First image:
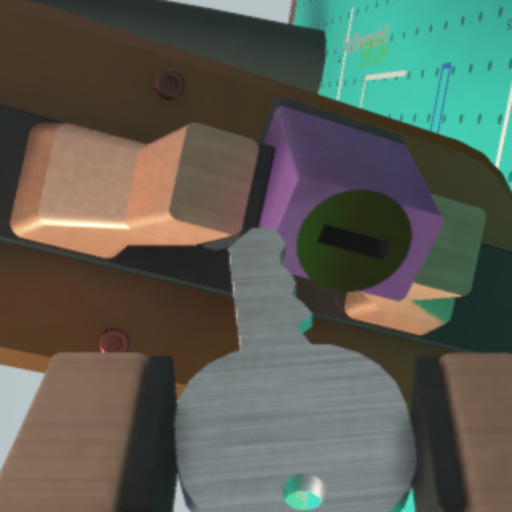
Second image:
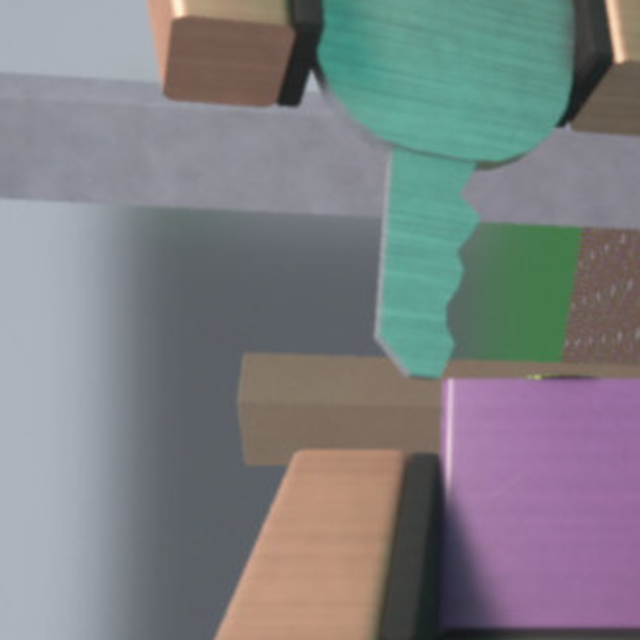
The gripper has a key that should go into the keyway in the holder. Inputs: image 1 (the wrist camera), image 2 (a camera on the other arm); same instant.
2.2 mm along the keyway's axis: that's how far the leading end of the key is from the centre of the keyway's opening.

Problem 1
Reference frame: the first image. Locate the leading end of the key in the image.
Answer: [263, 233]
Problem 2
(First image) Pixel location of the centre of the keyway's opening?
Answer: [354, 242]
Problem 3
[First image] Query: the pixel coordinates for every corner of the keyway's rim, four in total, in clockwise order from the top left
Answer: [324, 223], [391, 242], [383, 260], [316, 241]
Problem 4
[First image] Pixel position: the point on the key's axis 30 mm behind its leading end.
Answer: [294, 440]
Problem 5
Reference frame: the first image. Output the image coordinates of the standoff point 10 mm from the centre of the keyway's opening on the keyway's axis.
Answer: [370, 287]
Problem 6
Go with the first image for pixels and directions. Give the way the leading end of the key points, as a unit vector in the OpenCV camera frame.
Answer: [-0.14, -0.76, 0.63]
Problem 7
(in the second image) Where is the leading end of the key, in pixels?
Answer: [422, 377]
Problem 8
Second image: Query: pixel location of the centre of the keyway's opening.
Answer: [562, 406]
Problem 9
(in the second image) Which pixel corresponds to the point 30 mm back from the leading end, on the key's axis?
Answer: [445, 34]
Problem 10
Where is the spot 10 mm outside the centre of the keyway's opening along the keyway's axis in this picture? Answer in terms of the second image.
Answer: [562, 297]
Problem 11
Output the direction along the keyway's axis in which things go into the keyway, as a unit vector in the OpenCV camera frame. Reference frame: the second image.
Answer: [0.00, 0.96, -0.28]
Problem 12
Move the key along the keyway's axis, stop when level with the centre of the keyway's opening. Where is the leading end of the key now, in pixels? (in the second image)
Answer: [422, 402]
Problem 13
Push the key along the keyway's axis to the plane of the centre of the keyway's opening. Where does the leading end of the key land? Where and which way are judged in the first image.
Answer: [260, 224]
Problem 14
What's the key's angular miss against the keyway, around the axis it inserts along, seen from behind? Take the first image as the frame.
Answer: 21 degrees counterclockwise
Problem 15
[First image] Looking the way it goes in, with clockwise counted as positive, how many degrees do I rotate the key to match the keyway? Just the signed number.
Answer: +21
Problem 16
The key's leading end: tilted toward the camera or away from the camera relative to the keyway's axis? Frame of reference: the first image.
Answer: toward
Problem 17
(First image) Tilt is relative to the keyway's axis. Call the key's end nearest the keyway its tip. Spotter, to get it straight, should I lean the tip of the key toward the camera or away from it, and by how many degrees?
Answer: Away from the camera, 11°
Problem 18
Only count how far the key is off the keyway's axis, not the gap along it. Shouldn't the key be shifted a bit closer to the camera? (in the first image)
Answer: No
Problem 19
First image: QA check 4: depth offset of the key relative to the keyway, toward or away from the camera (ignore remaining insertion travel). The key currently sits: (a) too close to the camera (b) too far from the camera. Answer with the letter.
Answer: a
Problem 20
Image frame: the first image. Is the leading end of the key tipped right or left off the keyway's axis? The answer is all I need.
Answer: right
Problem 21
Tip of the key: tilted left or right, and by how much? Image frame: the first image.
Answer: Right by 4°
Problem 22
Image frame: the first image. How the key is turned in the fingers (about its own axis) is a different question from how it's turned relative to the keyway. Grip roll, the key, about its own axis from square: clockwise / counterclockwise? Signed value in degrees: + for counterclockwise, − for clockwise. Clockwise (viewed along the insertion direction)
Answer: -1
